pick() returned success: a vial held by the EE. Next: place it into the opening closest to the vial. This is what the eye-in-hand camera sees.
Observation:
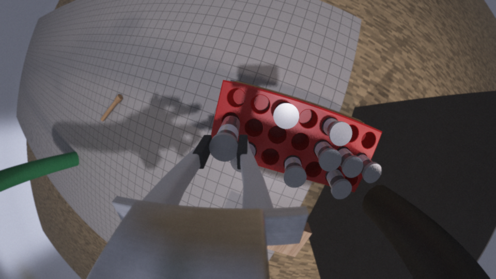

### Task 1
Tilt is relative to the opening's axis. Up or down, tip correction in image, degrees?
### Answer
Down 6°
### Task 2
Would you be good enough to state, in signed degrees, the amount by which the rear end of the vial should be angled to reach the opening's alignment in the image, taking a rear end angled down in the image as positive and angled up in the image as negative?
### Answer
-6°
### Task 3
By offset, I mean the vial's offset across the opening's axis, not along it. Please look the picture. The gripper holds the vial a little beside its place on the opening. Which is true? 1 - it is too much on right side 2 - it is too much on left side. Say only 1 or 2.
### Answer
1
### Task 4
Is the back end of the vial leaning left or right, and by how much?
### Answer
Right, 9°
